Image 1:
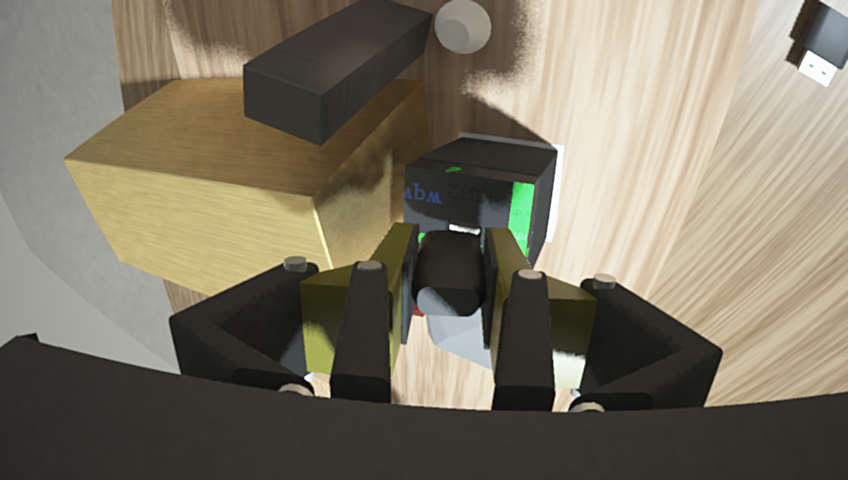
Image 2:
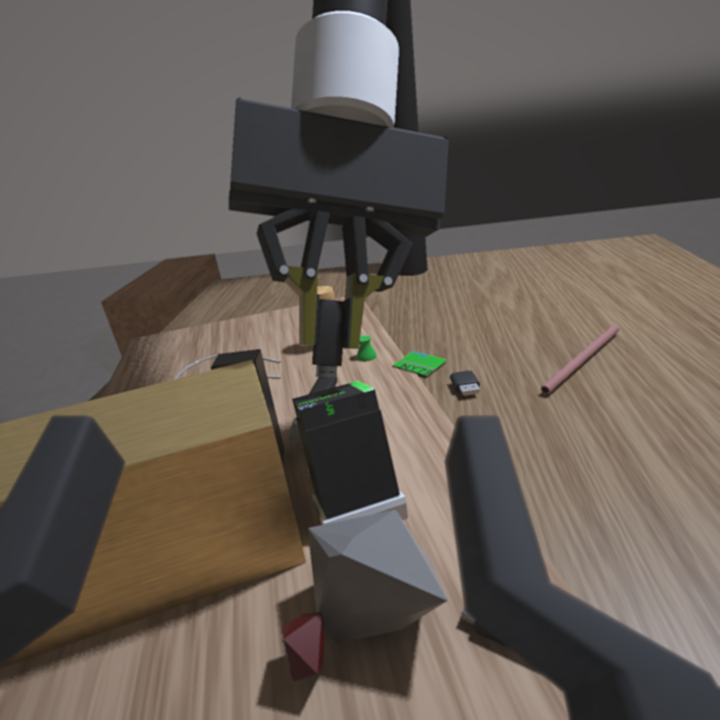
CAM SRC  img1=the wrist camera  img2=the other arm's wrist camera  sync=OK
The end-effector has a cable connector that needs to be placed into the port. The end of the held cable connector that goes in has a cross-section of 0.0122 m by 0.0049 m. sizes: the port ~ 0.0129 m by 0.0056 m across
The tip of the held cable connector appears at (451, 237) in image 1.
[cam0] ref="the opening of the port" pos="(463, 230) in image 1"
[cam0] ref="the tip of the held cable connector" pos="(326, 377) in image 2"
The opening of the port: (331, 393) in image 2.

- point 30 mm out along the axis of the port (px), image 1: (429, 265)
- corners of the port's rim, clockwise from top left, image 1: (445, 218), (482, 225), (480, 241), (444, 234)
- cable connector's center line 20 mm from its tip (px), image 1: (450, 260)
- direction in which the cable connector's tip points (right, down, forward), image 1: [0.07, -0.32, 0.94]
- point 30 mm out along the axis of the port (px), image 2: (319, 344)
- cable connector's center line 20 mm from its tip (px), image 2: (328, 343)
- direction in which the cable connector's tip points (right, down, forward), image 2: [-0.06, 1.00, -0.02]
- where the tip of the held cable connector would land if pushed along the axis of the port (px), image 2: (330, 393)
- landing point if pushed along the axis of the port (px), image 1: (461, 227)
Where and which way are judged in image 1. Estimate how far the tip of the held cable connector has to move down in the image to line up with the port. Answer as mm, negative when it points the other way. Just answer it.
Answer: 0.8
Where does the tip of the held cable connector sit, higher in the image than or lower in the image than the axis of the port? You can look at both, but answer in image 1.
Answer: higher
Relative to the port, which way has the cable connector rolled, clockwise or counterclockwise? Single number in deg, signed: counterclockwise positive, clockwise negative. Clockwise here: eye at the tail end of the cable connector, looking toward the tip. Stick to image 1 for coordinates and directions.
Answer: 1.5
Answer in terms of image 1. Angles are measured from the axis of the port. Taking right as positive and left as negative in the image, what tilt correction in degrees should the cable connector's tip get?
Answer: 18.1°
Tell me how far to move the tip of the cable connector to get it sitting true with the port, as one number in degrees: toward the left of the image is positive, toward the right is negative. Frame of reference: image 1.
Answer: -18.1°
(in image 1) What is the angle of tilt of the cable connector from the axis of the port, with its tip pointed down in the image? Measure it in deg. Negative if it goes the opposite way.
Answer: 3.0
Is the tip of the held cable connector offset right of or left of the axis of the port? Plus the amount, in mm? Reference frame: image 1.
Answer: 0.5 mm left
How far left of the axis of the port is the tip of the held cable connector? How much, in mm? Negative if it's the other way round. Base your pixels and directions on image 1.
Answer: 0.5
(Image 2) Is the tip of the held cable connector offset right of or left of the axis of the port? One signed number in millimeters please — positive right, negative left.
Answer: -0.6
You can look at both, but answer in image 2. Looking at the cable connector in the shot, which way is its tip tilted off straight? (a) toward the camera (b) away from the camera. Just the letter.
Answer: a
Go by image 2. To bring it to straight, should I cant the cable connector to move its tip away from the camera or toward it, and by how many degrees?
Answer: Tip away from the camera, 6.7°
